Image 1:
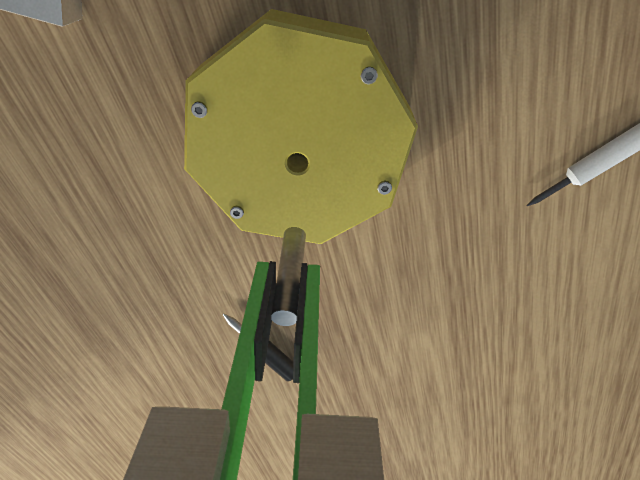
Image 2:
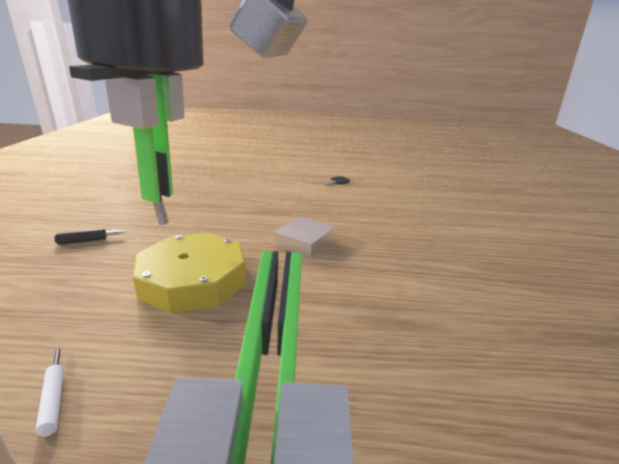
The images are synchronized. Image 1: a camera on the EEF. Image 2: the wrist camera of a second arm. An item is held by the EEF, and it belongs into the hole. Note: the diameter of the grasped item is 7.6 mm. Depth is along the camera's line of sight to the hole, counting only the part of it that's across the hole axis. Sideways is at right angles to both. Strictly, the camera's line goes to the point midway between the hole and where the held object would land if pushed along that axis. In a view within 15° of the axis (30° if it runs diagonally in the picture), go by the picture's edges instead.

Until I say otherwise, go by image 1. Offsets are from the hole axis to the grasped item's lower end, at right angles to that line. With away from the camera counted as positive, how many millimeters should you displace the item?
-13.4 mm
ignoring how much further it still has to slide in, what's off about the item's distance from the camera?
it's too far
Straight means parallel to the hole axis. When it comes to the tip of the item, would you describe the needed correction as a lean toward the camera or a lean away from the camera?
Away
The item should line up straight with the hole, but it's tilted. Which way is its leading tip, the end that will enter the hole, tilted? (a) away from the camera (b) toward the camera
b
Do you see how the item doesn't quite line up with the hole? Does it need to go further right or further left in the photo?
It needs to go further left.
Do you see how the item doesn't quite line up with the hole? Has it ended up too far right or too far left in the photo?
It's ended up too far right.
